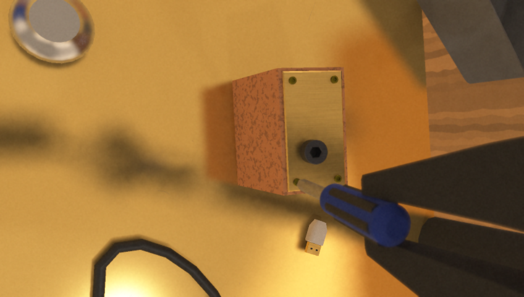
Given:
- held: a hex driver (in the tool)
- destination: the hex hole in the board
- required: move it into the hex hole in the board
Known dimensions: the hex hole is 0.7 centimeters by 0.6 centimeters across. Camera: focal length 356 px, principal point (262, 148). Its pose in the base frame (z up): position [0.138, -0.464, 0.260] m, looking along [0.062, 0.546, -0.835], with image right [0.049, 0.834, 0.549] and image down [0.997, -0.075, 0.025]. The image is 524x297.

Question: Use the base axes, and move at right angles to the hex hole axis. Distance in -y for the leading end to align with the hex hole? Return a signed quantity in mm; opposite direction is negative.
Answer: -12.1
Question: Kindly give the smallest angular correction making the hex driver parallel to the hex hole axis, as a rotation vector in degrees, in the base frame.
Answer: [0, 0, 0]
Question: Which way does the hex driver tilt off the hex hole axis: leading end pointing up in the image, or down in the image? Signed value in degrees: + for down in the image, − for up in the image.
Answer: 0.0
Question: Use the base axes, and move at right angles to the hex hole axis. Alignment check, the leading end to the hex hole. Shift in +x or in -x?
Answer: -x
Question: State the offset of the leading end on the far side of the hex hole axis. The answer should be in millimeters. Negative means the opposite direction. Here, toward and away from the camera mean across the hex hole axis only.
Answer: -6.7
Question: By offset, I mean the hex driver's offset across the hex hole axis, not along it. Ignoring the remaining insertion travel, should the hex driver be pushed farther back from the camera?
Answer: Yes.
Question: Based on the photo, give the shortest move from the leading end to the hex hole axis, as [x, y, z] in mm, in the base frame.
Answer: [-15.9, 12.1, 4.6]
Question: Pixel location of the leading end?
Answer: (302, 184)
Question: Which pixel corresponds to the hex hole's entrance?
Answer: (316, 152)
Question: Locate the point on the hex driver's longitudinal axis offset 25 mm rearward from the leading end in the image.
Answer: (319, 192)
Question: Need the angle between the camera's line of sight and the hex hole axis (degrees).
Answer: 21.4°
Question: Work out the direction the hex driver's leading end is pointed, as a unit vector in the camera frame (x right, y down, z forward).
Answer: [-0.22, -0.05, 0.98]
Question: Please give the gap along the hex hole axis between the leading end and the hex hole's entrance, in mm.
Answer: 10.4 mm
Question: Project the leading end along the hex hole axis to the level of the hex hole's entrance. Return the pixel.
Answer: (296, 181)
